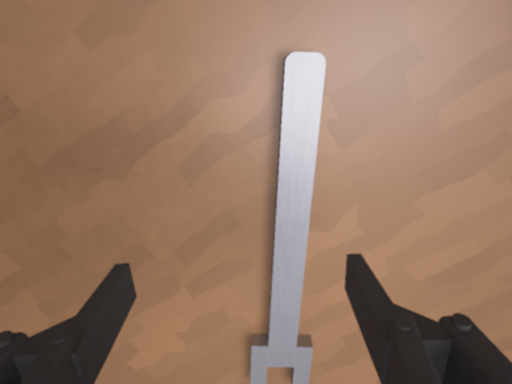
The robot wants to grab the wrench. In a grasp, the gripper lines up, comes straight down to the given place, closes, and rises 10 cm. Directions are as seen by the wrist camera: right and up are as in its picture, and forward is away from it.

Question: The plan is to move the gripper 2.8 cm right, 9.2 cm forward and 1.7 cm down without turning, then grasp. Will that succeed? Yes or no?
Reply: Yes

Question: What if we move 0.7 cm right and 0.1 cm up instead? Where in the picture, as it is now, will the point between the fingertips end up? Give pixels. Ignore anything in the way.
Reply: (256, 272)

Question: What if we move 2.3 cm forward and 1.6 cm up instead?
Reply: (241, 225)

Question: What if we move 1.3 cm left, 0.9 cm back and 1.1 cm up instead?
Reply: (200, 249)

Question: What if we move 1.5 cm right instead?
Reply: (279, 276)

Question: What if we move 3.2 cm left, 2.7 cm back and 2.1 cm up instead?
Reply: (122, 228)

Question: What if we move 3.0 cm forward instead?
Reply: (242, 260)

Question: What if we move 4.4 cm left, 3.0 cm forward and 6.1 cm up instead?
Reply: (146, 126)

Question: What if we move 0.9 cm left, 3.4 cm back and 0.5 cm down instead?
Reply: (198, 326)
